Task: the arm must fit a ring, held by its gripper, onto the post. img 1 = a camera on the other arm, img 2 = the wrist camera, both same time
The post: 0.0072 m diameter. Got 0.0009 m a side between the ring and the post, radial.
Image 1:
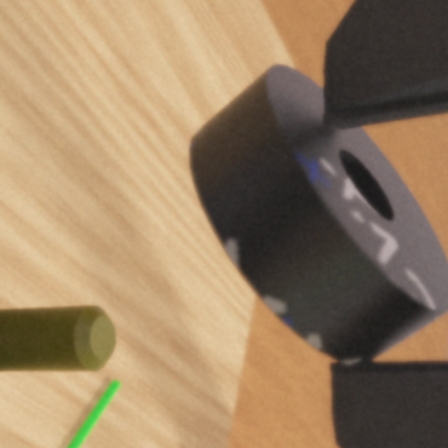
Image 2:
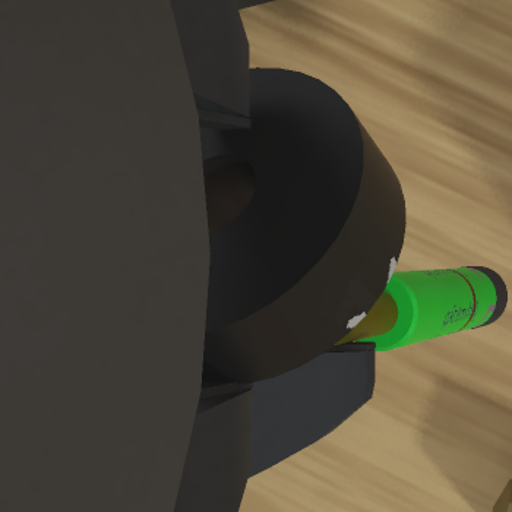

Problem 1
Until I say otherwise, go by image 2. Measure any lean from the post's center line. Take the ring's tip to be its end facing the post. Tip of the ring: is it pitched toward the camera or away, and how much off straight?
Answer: Toward, 3.0°
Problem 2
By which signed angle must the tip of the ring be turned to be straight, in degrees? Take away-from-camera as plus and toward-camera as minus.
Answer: +3.0°
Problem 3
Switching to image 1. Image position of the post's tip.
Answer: x=103, y=338
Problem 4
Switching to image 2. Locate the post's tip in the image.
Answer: x=268, y=330
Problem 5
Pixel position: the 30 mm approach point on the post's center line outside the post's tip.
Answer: x=116, y=354
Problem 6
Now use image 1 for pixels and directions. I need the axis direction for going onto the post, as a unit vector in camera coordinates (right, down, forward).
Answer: [-0.91, 0.04, 0.41]
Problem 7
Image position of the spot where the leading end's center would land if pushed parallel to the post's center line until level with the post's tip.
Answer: x=147, y=252
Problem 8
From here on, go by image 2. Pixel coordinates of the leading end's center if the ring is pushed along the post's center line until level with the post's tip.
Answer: x=337, y=249
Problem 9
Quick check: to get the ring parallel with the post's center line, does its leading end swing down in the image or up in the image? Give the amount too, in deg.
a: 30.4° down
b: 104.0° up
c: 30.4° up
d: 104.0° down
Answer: c
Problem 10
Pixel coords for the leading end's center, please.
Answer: x=267, y=249
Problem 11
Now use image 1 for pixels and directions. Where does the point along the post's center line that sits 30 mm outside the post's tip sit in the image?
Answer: x=374, y=331
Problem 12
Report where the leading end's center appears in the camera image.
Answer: x=288, y=243
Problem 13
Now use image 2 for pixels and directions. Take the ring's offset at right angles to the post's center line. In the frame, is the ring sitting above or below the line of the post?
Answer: Above
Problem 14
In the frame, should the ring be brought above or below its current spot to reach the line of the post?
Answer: Below
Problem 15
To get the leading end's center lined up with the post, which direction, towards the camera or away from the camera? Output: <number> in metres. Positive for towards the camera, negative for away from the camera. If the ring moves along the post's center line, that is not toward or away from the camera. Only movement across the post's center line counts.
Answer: -0.0097
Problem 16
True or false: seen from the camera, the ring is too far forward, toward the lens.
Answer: True
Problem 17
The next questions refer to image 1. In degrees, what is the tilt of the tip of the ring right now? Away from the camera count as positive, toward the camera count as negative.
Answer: +3.5°
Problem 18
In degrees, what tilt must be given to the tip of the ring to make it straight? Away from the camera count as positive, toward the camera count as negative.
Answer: -3.5°
